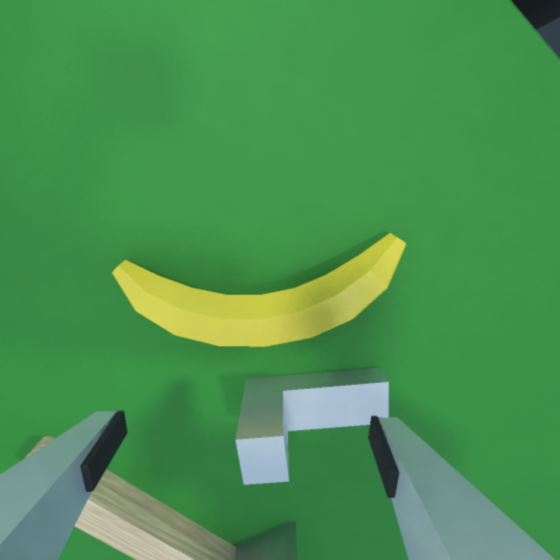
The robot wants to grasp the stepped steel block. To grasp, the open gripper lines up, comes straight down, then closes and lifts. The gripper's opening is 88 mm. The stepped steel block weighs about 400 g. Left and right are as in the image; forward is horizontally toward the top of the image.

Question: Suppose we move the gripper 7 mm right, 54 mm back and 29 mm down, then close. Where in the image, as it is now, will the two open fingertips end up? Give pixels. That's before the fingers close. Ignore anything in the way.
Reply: (182, 466) and (358, 469)

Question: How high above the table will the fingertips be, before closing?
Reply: 41 mm

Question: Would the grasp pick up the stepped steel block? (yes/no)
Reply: yes
